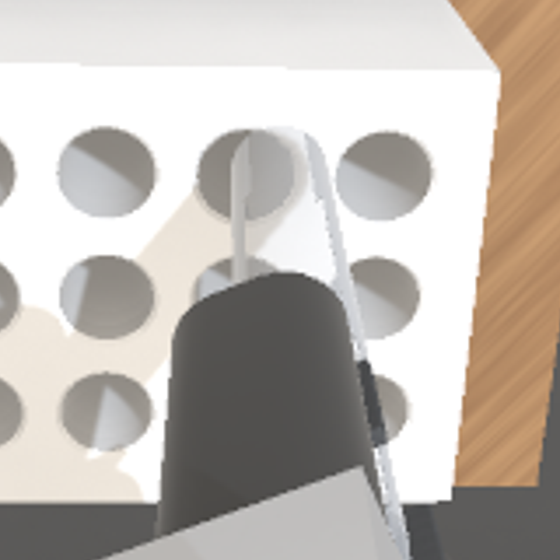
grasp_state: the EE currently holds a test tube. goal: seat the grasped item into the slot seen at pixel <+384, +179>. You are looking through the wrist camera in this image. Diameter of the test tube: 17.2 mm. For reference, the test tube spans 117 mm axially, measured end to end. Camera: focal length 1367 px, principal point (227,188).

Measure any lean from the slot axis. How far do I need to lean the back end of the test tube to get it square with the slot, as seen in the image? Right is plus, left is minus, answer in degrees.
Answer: 2°
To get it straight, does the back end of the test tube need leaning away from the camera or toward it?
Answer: Away from the camera
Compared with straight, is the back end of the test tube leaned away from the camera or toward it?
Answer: Toward the camera
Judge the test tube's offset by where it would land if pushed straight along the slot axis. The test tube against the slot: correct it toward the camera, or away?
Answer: away
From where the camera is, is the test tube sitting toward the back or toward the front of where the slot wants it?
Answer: front
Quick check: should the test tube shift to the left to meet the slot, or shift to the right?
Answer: It should shift to the right.
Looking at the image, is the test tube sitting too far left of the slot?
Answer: Yes
